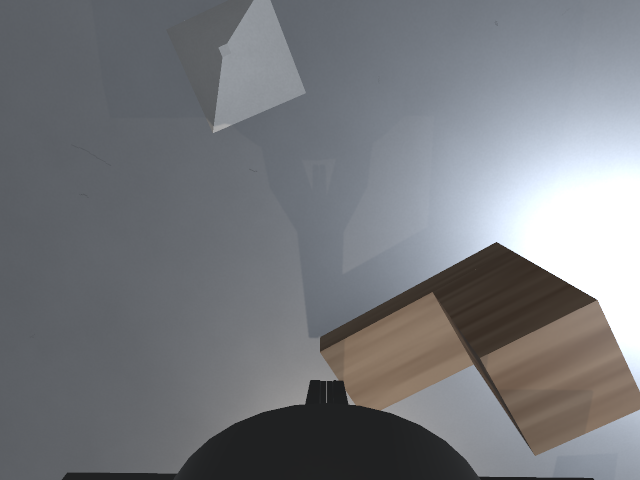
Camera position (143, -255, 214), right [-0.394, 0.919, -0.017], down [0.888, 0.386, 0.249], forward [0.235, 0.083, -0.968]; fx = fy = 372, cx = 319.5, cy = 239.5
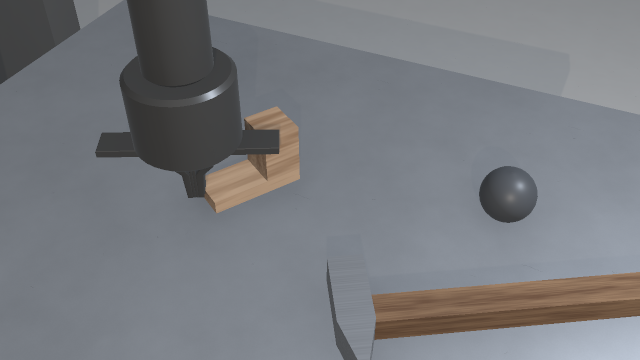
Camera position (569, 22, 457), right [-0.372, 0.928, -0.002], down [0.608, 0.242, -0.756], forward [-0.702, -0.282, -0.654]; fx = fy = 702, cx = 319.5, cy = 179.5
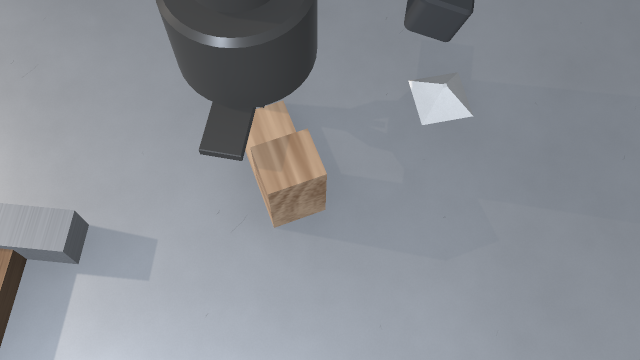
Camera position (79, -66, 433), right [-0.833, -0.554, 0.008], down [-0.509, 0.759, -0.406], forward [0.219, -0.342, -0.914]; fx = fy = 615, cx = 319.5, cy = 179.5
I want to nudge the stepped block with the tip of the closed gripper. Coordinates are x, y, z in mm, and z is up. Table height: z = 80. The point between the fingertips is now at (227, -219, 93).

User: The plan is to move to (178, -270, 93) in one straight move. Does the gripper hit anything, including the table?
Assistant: No

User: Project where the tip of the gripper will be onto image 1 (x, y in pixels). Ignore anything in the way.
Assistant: (244, 227)

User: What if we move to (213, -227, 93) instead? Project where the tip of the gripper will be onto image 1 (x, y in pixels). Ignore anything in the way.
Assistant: (320, 359)
